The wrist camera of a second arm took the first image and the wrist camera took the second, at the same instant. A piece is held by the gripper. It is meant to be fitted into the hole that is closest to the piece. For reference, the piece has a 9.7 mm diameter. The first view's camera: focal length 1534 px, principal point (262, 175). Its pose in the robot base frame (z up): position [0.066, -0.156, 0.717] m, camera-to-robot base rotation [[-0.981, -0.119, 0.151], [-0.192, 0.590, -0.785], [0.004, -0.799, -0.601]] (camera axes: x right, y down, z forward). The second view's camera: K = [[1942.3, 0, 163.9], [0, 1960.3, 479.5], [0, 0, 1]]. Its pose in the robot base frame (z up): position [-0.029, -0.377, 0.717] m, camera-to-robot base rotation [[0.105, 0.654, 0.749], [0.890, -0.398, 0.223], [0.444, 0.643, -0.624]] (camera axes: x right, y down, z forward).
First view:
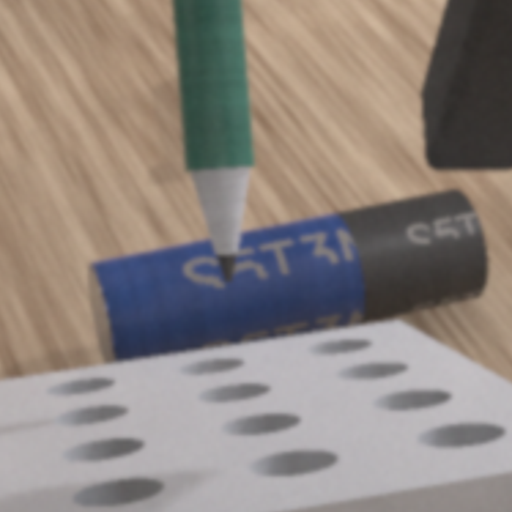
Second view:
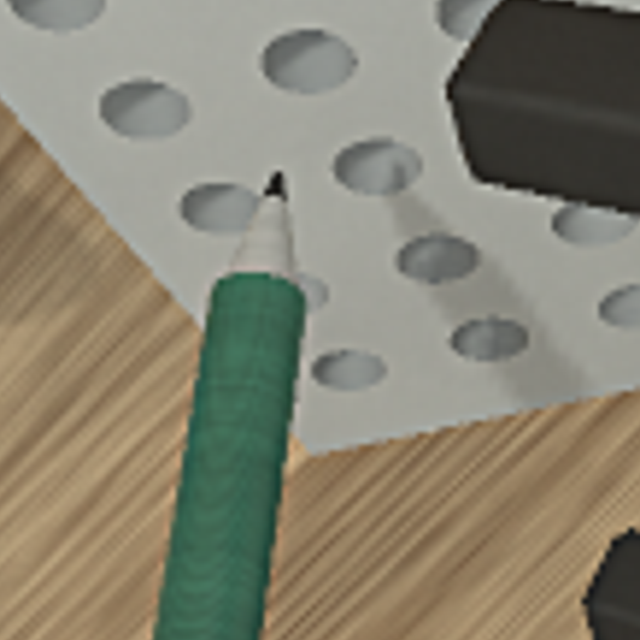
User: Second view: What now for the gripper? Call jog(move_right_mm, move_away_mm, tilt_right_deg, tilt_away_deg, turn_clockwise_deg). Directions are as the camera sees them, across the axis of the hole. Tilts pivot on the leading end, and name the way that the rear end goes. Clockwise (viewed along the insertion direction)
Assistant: jog(2.9, 0.3, 6, 1, 0)
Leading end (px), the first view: (228, 282)
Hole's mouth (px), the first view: (233, 392)
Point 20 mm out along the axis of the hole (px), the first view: (216, 247)
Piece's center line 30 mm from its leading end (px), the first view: (211, 63)
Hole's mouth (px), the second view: (308, 62)
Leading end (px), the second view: (278, 174)
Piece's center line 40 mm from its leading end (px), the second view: (224, 523)
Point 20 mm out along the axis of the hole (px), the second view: (306, 219)
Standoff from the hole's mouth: 14.7 mm
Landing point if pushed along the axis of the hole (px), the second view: (281, 60)
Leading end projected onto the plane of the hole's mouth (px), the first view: (241, 387)
